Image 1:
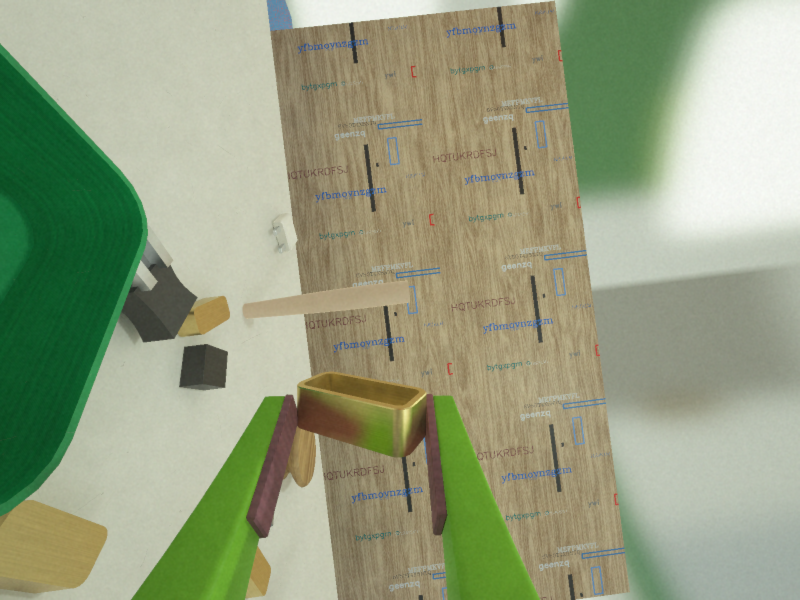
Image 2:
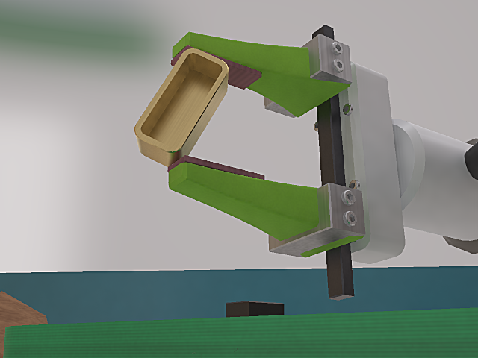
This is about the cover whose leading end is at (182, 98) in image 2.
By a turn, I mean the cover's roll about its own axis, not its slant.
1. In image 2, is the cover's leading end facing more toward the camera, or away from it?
Toward
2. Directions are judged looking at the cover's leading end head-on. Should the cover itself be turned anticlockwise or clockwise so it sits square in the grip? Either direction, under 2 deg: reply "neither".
Anticlockwise
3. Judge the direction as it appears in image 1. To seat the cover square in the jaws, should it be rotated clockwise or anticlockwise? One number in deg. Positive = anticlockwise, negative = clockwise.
28.0
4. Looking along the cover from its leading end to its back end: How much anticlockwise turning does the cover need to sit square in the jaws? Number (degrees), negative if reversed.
28.0
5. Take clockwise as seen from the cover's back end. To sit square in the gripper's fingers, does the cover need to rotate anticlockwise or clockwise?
Clockwise
